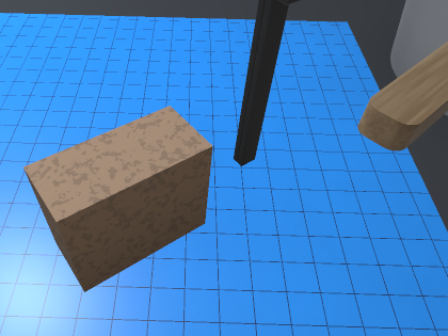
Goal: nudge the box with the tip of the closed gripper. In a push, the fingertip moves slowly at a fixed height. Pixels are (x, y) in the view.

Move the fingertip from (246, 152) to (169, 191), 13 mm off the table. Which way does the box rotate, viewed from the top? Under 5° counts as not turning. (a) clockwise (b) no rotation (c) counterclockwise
b
